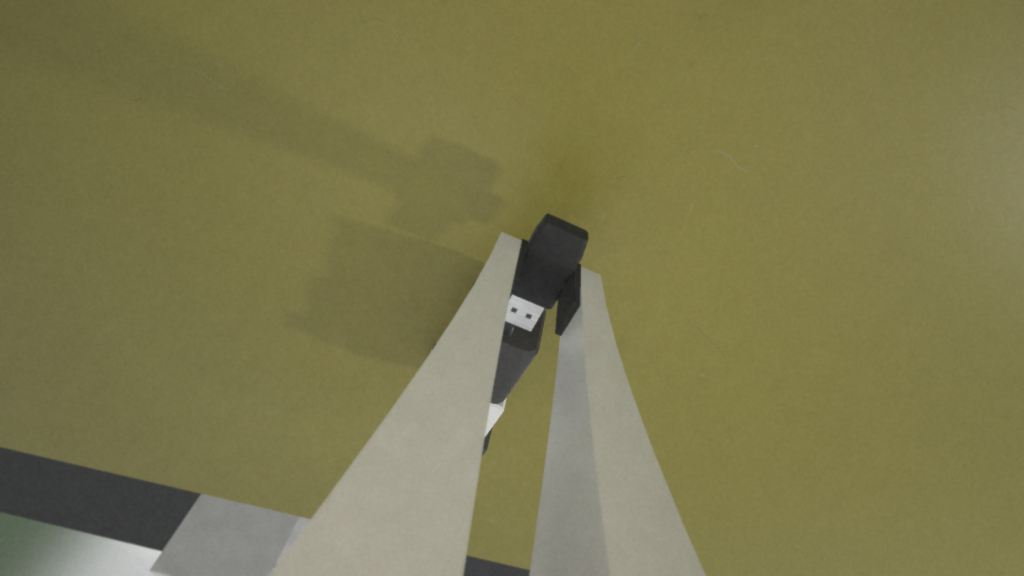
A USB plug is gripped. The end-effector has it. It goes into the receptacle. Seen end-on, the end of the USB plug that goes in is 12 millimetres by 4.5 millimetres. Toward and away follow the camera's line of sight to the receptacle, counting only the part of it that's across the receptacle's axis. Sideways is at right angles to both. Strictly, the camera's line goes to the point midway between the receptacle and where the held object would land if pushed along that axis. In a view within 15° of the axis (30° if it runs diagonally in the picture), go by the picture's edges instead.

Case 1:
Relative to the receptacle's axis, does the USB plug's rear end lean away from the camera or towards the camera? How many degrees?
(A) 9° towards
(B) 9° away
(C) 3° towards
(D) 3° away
B

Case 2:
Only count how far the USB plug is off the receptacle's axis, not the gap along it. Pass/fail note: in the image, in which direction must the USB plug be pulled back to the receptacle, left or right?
Left

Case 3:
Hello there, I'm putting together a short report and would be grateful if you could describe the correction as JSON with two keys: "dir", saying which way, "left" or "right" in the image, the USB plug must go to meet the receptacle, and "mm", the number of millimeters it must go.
{"dir": "left", "mm": 5.4}

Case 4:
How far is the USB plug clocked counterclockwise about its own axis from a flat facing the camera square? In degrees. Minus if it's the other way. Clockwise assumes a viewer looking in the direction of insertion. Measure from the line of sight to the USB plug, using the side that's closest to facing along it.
10
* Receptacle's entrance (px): (496, 323)
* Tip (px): (515, 321)
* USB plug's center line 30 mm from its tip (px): (553, 251)
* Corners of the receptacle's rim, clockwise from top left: (480, 311), (514, 325), (511, 335), (477, 321)
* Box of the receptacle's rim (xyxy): [477, 311, 514, 335]
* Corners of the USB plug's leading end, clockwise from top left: (500, 310), (532, 324), (530, 332), (498, 318)
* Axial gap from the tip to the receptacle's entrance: 4.3 mm
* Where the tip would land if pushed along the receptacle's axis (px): (510, 328)
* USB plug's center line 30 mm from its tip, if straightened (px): (552, 260)
